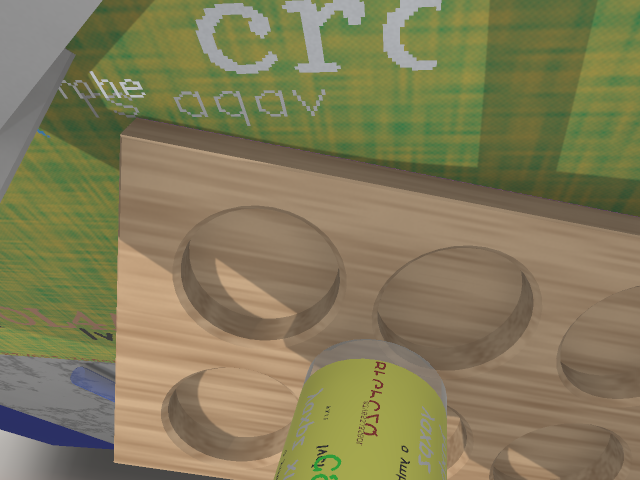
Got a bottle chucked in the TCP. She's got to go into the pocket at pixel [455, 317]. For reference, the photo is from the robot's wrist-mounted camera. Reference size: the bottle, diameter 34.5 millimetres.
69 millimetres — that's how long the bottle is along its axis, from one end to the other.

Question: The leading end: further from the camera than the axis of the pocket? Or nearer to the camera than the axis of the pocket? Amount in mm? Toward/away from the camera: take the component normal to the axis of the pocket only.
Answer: further, 6.5 mm
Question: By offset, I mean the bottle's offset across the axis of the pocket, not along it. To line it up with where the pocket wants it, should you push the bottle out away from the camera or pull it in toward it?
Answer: Pull in
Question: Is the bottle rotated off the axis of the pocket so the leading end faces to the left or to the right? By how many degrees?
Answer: right, 11°
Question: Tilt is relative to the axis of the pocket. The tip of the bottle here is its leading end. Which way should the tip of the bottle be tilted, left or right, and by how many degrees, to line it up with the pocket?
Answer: Left, 11 degrees
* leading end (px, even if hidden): (375, 387)
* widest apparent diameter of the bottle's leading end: 124 px
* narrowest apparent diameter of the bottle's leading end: 88 px
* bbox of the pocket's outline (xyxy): [378, 251, 535, 374]
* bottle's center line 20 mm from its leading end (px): (364, 455)
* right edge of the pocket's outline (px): (535, 303)
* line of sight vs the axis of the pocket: 40°
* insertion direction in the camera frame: [0.02, -0.50, 0.87]
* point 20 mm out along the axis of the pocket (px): (474, 373)
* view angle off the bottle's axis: 46°
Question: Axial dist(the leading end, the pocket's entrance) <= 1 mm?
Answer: no
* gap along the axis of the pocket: 13.0 mm
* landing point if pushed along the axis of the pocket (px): (371, 351)
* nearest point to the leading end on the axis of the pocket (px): (467, 352)
